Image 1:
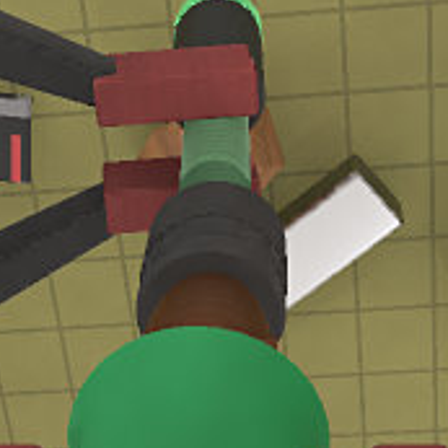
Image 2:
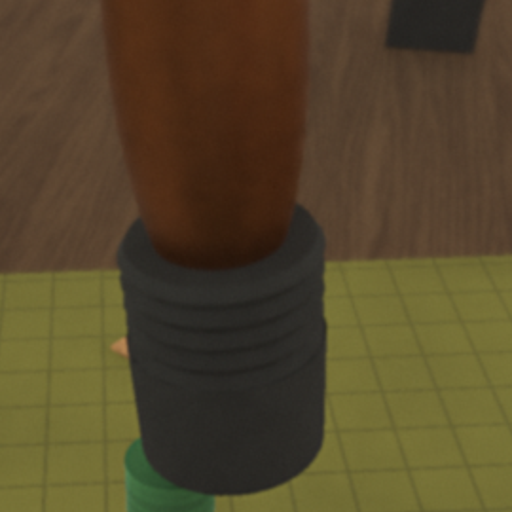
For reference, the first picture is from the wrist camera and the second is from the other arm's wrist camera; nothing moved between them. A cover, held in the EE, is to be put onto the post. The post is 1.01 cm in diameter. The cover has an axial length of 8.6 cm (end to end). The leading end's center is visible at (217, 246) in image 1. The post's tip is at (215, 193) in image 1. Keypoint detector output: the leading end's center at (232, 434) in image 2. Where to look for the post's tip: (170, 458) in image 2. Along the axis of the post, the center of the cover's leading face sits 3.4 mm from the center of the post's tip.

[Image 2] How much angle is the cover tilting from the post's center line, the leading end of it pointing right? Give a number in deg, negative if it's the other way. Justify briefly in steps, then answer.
Leading end at (232, 434)
30 mm back along its center line: (214, 164)
If it were straight, that would be at (248, 159)
The difference has a component of 33.4 px left
At about 11.86 px/mm, that's 33.4 / 11.86 = 2.8 mm
Its rear end leans asin(2.8 / 30) = 5° that way, so its leading end points right
Answer: 5
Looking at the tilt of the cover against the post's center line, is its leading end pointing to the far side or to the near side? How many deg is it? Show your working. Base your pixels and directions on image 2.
If it were straight, the cover would be seen about 51° from end-on
It's seen about 49° from end-on
Its rear end leans 51 - 49 = 2° to the near side, so its leading end points to the far side
Answer: far side, 2°
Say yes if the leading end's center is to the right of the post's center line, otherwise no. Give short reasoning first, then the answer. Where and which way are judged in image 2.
Leading end at (232, 434), post at (170, 458)
Gap along the axis ≈ 3.4 mm
Pushed straight on, it lands at (230, 458)
Its miss has a component of 60.2 px right
Scale that way ≈ 9.17 px/mm
Offset = 60.2 / 9.17 = 6.6 mm
Answer: yes
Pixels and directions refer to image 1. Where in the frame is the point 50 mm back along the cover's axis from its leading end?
(201, 421)
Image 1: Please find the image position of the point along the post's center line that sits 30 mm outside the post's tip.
(213, 298)
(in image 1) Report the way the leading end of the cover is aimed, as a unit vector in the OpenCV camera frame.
[0.03, -0.46, 0.89]
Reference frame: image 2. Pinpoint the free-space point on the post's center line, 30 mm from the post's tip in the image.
(170, 196)
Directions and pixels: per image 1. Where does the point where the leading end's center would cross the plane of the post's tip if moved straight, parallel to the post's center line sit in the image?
(217, 235)
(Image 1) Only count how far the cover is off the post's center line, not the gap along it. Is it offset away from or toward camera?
Away
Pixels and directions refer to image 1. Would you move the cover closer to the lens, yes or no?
Yes
